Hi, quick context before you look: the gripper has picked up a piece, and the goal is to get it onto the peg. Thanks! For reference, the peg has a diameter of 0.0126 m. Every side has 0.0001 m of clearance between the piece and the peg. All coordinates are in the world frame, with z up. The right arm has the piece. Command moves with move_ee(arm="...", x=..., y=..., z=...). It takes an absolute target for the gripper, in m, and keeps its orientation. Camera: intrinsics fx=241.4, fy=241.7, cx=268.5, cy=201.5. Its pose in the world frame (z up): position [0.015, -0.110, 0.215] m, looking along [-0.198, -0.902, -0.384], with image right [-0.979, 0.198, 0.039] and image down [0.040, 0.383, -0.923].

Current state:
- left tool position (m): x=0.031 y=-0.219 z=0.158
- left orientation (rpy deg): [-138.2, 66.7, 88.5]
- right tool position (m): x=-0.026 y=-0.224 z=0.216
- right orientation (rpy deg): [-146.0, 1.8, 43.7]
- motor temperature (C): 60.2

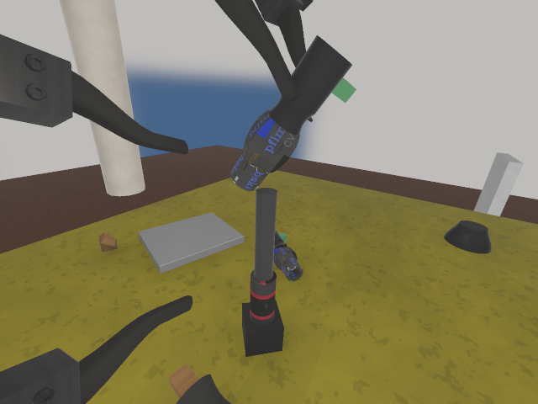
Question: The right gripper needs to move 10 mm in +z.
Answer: move_ee(arm="right", x=-0.026, y=-0.224, z=0.226)
